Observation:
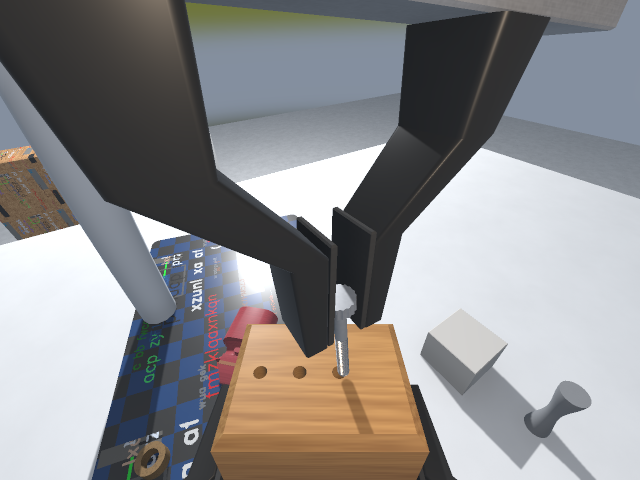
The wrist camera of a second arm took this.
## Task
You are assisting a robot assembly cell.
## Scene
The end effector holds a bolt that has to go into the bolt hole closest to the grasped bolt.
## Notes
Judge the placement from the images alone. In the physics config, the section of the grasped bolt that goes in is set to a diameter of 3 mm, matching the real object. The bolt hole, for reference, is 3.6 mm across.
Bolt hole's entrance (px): [339, 372]
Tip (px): [343, 371]
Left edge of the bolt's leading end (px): [337, 370]
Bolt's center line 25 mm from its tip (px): [338, 302]
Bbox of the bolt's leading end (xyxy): [337, 365, 349, 376]
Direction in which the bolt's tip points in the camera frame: [0.09, 0.82, 0.57]
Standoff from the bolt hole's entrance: 1.7 mm
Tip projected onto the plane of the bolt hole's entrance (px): [343, 375]
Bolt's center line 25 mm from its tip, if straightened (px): [349, 297]
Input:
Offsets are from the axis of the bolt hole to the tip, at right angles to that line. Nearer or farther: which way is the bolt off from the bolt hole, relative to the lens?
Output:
Nearer
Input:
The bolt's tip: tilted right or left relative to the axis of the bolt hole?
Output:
Right
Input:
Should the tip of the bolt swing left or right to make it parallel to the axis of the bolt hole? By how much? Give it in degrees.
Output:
Left, 4.6 degrees
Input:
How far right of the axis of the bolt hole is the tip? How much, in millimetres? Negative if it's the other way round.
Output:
1.1
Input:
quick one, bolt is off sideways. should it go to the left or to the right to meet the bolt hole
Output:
to the left
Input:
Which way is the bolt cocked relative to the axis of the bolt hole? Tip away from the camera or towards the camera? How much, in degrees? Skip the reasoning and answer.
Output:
Away, 3.6 degrees
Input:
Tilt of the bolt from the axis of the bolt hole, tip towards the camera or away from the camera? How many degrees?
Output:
Away, 3.6 degrees
